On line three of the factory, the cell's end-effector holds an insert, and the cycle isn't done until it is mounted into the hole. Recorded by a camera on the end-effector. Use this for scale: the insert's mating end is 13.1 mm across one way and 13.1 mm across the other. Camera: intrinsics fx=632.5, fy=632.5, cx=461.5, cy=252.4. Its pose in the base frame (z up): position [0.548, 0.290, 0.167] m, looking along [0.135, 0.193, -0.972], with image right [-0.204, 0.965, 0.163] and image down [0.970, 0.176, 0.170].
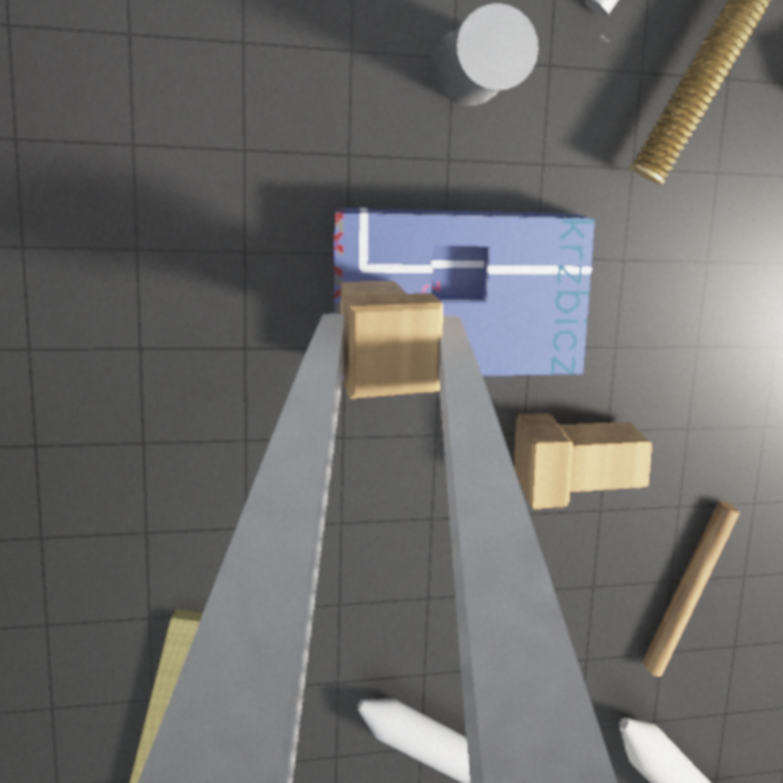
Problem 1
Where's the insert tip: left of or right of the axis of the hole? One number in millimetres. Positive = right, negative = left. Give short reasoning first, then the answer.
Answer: Tip at [367, 306], hole at [460, 274]
Gap along the axis ≈ 1.1 mm
Pushed straight in, it lands at [367, 305]
Its miss has a component of 93.7 px left
Scale that way ≈ 4.0 px/mm
Offset = 93.7 / 4.0 = 23.4 mm
=> -23.4

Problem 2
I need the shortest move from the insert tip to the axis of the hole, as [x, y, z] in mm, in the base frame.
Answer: [-11.9, 21.4, 0.0]

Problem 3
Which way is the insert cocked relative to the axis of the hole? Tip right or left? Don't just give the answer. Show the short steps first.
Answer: Tip at [367, 306]
30 mm back along its center line: [392, 344]
If it were straight, that would be at [369, 344]
The difference has a component of 22.7 px right
At about 5.01 px/mm, that's 22.7 / 5.01 = 4.5 mm
Its rear end leans asin(4.5 / 30) = 9° that way, so its tip points left
=> left

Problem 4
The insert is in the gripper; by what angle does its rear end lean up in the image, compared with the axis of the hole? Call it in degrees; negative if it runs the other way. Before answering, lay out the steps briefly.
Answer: Tip at [367, 306]
30 mm back along its center line: [392, 344]
If it were straight, that would be at [369, 344]
The difference has a component of 1.1 px down in the image
At about 4.78 px/mm, that's 1.1 / 4.78 = 0.2 mm
Its rear end leans asin(0.2 / 30) = 0° that way
=> 0

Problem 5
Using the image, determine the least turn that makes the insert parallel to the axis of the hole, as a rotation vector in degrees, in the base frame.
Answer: [9, 1, 0]

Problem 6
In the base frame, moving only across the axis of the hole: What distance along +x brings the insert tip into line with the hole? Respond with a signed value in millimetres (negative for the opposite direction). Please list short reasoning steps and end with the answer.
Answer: Move right ≈ 23.4 mm, along [-0.21, 0.98, 0.00]
Move down in the image ≈ -7.2 mm, along [0.98, 0.21, 0.00]
x: 23.4 × -0.21 + -7.2 × 0.98 = -12.0 mm
=> -12.0

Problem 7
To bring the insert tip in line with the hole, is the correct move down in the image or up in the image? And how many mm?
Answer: up, 7.2 mm

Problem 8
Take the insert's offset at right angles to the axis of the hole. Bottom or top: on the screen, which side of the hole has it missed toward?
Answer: bottom

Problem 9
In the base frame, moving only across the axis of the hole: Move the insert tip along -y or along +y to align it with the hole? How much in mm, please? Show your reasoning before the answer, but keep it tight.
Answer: Move right ≈ 23.4 mm, along [-0.21, 0.98, 0.00]
Move down in the image ≈ -7.2 mm, along [0.98, 0.21, 0.00]
y: 23.4 × 0.98 + -7.2 × 0.21 = 21.4 mm
=> +y, 21.4 mm
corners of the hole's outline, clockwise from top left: [432, 245], [490, 246], [487, 302], [430, 302]
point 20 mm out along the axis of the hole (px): [474, 292]
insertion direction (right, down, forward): [-0.16, -0.17, 0.97]
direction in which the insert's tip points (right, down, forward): [-0.31, -0.17, 0.94]
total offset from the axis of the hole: 24.5 mm
